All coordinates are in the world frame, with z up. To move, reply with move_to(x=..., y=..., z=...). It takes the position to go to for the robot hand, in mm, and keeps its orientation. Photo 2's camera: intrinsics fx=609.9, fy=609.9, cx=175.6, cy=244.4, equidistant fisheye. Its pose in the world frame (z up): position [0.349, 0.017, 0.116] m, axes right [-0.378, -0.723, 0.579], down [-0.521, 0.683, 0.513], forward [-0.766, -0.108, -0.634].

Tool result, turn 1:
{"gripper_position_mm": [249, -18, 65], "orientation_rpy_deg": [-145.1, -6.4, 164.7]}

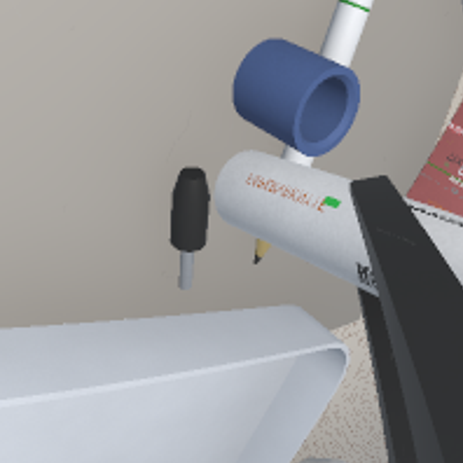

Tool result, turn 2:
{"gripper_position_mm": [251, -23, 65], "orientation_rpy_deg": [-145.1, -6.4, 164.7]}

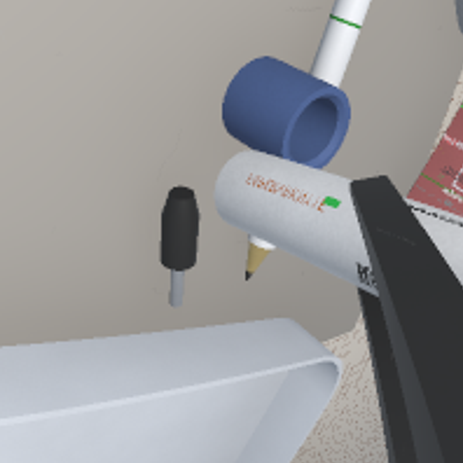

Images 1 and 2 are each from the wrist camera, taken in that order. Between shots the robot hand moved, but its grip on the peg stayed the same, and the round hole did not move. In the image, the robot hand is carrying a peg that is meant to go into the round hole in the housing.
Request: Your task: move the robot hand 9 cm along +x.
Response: move_to(x=341, y=-23, z=65)
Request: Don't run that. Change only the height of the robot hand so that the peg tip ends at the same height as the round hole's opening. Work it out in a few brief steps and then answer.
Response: Now at [251, -23, 65]
Move by [0, 0, -5]
x: 251 + 0 = 251
y: -23 + 0 = -23
z: 65 - 5 = 60
Answer: move_to(x=251, y=-23, z=60)
